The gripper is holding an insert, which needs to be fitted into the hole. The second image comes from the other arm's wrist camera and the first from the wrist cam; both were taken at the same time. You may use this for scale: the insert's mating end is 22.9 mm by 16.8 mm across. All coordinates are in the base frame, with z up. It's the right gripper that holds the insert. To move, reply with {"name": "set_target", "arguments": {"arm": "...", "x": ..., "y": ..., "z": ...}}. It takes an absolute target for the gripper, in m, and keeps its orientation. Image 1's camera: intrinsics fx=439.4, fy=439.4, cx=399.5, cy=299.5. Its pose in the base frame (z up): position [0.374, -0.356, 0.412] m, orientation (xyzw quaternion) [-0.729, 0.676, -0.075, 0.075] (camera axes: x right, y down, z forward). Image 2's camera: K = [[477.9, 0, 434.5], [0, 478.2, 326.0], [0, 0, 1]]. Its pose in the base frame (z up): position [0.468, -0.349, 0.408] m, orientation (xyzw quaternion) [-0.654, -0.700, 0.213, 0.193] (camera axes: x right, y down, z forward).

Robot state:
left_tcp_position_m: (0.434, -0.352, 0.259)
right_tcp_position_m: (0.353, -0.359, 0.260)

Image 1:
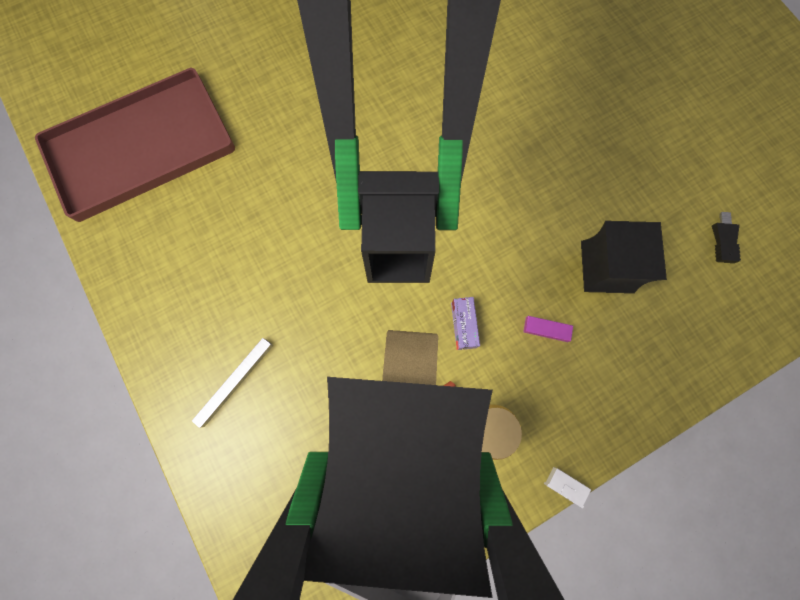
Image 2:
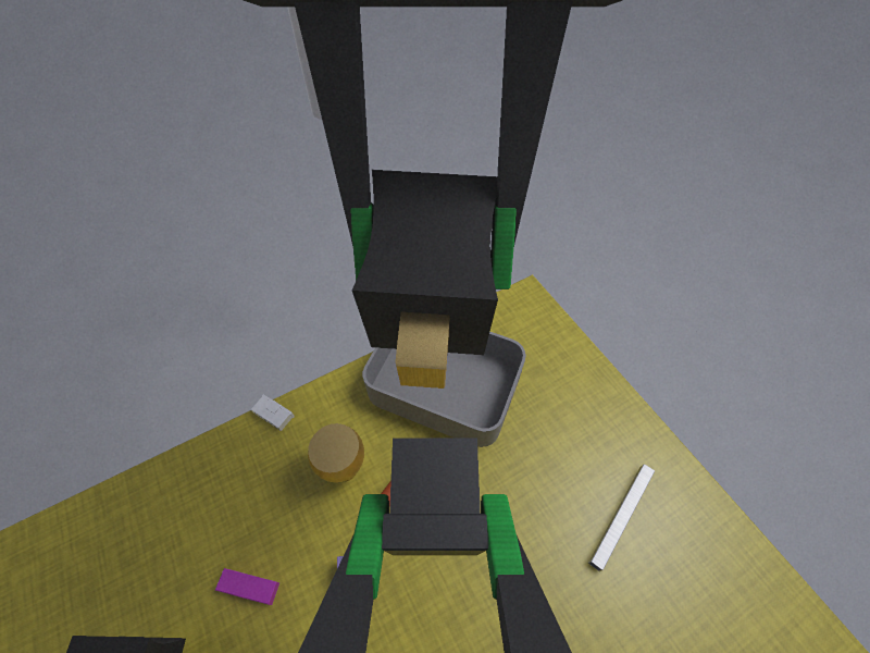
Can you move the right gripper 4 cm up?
{"name": "set_target", "arguments": {"arm": "right", "x": 0.353, "y": -0.359, "z": 0.300}}
